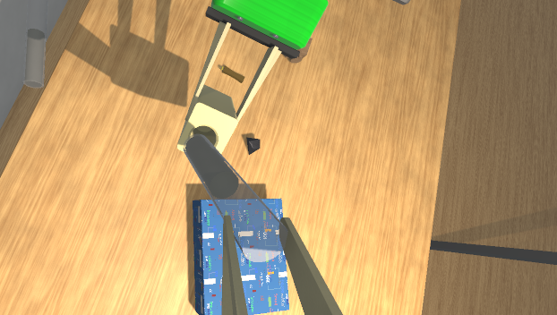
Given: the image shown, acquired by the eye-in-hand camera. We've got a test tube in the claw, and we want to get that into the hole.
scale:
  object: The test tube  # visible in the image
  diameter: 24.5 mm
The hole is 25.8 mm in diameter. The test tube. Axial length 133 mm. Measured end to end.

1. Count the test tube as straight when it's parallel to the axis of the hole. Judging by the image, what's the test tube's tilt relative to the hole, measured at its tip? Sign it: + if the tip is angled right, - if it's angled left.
-18°
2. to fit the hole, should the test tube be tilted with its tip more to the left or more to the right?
right
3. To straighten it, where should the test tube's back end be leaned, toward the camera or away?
It should be leaned away from the camera.
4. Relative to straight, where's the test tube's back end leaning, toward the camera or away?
It's leaning toward the camera.
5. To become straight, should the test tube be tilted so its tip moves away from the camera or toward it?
It should be tilted so its tip moves toward the camera.
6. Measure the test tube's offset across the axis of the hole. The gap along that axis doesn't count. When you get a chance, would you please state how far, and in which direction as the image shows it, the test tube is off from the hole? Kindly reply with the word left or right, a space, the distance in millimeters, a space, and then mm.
left 5.4 mm
